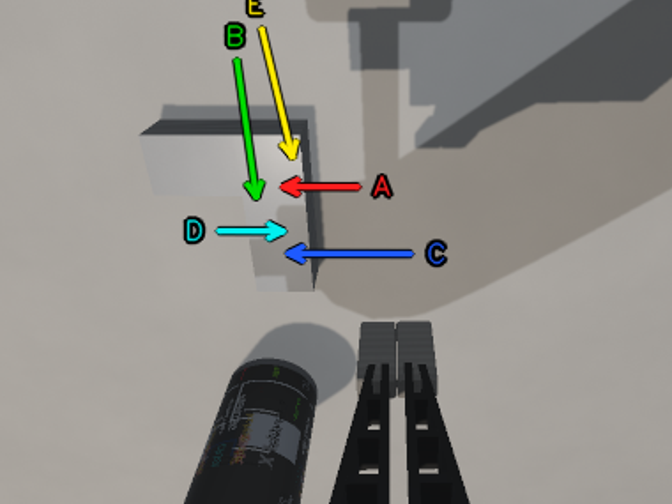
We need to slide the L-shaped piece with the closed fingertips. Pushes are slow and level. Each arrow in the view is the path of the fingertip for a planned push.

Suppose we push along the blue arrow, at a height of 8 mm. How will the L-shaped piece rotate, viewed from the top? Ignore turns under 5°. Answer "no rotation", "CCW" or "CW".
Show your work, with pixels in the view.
The push goes from (410, 253) to (288, 253).
In the view, it goes mostly left.
The center of mass is at (255, 192).
The push's line passes below the center of mass.
Pushing left, below the center of mass, turns it clockwise.
Answer: CW
